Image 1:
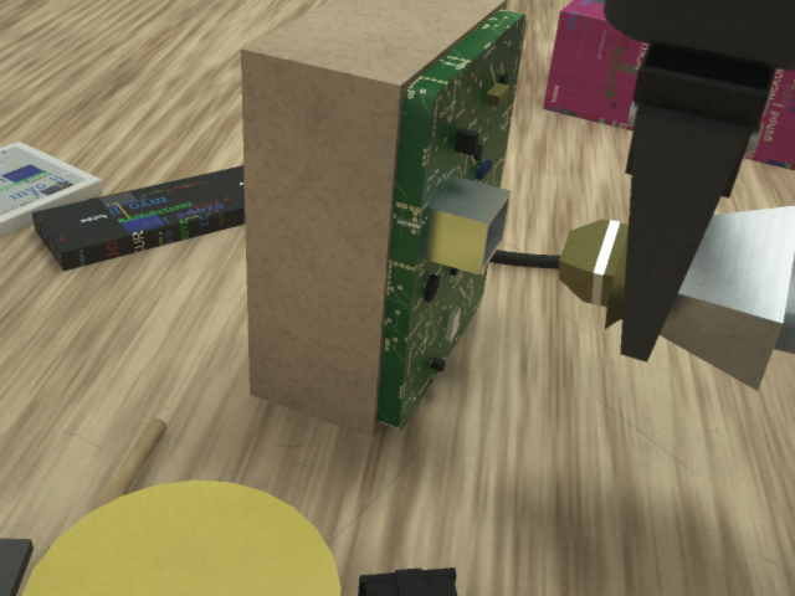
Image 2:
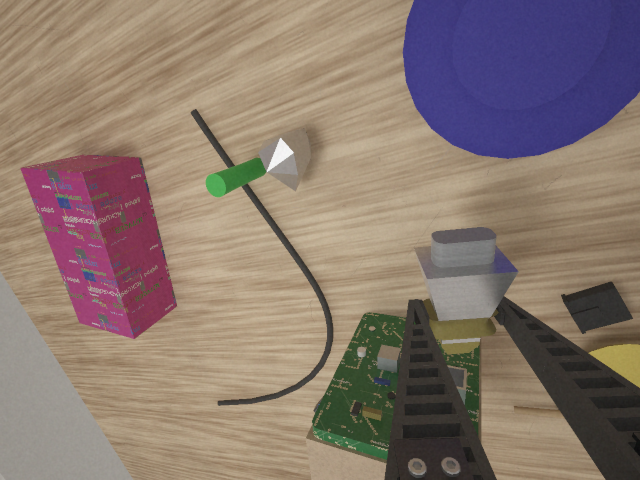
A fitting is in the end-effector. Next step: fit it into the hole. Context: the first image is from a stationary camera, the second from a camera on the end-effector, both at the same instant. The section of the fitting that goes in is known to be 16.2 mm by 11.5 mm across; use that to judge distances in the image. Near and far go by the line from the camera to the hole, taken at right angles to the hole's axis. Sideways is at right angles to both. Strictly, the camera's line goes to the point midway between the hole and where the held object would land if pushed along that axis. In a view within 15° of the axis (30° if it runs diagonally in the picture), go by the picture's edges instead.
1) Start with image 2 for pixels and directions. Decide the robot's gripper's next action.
Swing the fitting's back end 4.0° to the far side, pivoting on its tip. Turn it 20.1° clockwise, as seen from its back end. Shift the fitting 3.6 mm left and 1.1 mm to the far side. Then guide it straight in.
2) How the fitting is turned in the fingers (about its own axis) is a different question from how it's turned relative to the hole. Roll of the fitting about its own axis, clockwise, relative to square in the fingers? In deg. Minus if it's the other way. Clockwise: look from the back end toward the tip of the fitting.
0.3
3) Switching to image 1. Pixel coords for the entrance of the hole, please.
(495, 232)
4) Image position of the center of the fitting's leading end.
(564, 254)
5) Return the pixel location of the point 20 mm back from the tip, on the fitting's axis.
(649, 272)
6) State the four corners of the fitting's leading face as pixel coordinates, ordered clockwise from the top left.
(569, 230), (568, 249), (558, 278), (559, 260)
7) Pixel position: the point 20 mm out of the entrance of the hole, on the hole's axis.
(574, 253)
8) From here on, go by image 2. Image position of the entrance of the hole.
(445, 375)
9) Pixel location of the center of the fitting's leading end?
(455, 348)
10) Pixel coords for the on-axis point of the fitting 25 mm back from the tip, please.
(458, 304)
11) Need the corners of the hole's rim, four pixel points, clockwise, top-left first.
(429, 363), (464, 370), (463, 387), (426, 379)
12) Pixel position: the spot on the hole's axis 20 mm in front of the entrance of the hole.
(448, 342)
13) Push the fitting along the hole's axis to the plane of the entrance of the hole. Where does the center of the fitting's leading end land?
(453, 378)
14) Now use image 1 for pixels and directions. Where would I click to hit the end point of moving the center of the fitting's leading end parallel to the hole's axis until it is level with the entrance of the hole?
(491, 235)
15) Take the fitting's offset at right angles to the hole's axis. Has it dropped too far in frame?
Yes
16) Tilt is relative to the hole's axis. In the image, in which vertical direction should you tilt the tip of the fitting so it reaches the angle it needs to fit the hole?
Up
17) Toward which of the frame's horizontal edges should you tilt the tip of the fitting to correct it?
Toward the top edge
